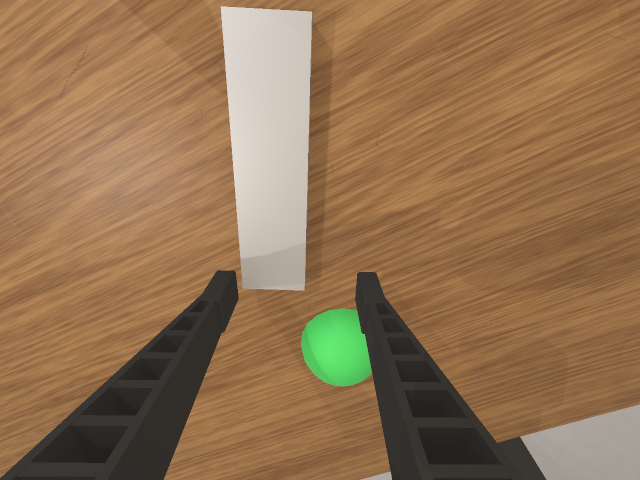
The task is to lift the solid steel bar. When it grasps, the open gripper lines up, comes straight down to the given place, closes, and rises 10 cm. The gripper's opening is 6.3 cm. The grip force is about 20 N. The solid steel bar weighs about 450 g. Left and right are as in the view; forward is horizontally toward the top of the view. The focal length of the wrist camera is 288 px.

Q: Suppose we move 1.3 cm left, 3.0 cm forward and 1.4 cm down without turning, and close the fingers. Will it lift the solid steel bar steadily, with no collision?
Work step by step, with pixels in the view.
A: Open fingertips: (214, 223) and (332, 225)
Their height above the table: 0.7 cm
Way in: clear.
The fingers overlap it by 0.5 cm from their tips.
Width at the pads: 3.5 cm
Once gripped, the pads press on it head-on.
Weight: about 450 g
Center of mass: (272, 173), 2.7 cm horizontally from the middle of where it's gripped
The pads can hold that.
Answer: Yes

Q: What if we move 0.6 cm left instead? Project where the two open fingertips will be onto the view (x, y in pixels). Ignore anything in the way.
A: (227, 285) and (345, 286)

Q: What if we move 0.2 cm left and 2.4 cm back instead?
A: (238, 320) and (349, 322)

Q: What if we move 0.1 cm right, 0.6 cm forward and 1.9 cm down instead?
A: (245, 258) and (353, 259)

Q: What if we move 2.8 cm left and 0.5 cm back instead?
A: (185, 292) and (303, 293)

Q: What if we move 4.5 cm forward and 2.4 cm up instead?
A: (208, 221) and (368, 223)
